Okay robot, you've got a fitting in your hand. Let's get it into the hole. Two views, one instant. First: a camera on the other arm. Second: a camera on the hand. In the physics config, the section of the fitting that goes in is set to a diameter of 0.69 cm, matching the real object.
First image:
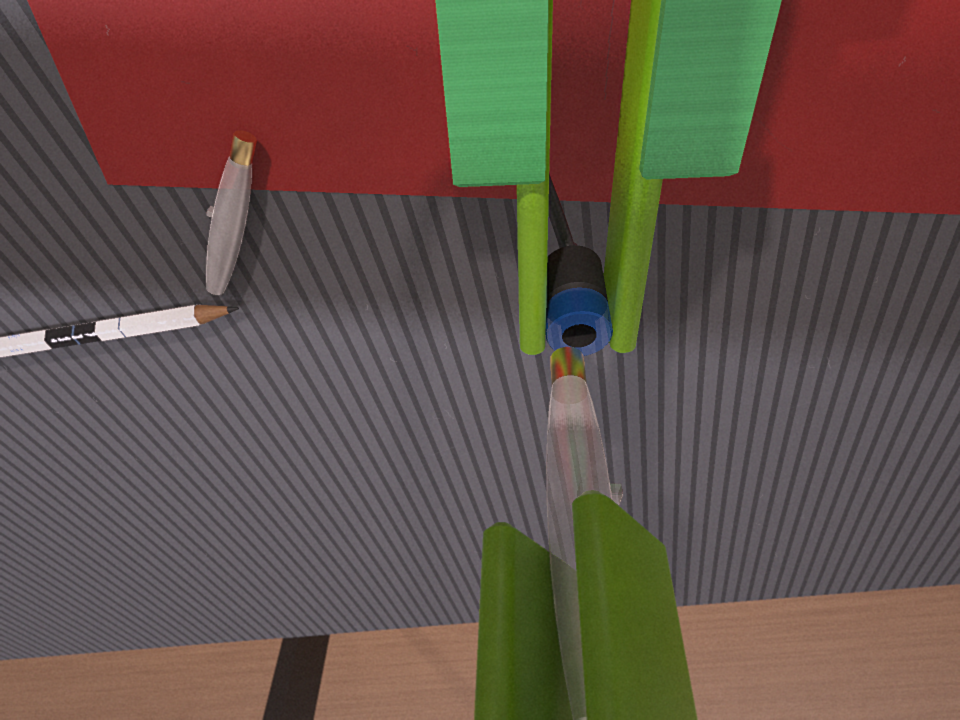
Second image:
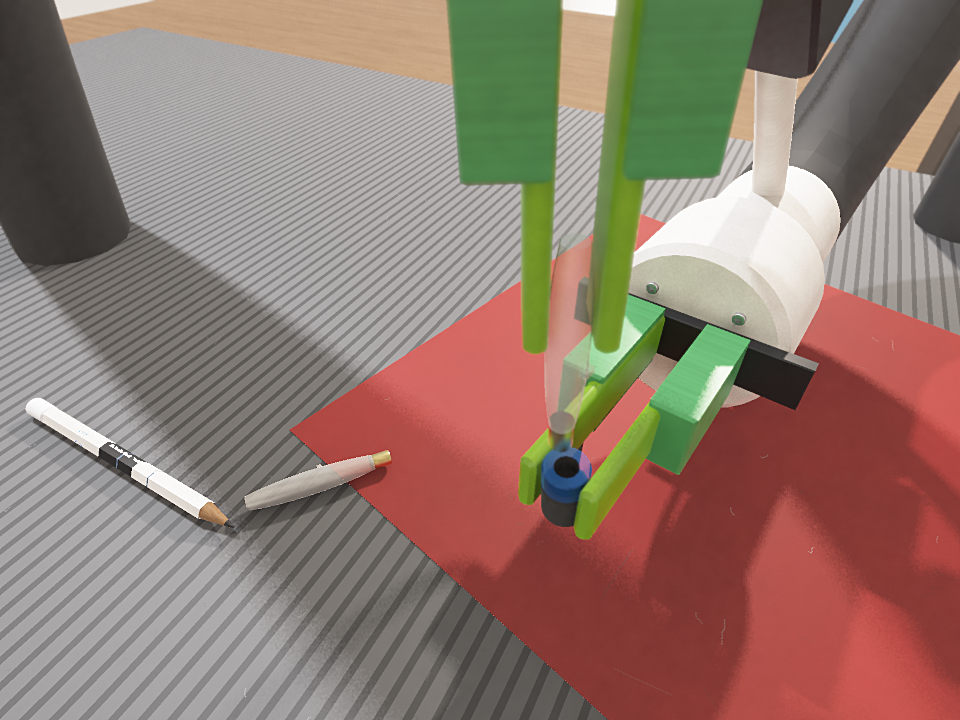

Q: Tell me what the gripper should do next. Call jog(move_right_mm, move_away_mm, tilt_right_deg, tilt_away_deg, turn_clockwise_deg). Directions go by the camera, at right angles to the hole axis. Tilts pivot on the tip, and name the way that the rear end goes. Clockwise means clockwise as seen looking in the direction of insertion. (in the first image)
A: jog(3.1, 1.9, 0, 3, 0)
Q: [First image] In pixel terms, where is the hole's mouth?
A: (579, 336)
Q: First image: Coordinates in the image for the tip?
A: (566, 357)
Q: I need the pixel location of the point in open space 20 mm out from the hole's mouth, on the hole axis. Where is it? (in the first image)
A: (587, 411)
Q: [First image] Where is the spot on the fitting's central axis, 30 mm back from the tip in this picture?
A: (577, 483)
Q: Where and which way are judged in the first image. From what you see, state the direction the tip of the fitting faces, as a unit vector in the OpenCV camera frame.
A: [0.04, -0.72, 0.69]
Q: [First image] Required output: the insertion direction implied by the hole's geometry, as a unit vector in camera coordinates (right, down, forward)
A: [0.03, -0.76, 0.65]
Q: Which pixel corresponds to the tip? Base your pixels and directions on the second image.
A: (560, 442)
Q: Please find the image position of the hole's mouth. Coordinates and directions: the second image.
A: (566, 467)
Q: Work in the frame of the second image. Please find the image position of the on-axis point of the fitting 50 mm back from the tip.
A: (571, 301)
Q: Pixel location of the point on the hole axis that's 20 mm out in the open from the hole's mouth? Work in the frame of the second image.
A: (569, 424)
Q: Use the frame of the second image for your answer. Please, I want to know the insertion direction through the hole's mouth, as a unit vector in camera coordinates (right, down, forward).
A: [0.07, 0.69, 0.72]
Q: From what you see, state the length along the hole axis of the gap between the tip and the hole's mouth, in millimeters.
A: 7 mm
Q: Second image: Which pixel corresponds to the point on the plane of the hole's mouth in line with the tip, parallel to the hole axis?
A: (559, 457)
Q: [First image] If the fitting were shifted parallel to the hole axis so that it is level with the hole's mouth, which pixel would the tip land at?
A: (564, 331)
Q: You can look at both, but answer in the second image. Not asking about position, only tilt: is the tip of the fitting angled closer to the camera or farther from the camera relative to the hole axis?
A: closer
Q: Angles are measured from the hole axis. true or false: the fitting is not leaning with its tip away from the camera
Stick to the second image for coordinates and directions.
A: true
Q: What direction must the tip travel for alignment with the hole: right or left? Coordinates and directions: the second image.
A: right
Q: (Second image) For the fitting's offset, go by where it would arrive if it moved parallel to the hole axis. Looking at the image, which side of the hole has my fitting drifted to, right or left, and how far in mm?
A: Left, 2 mm
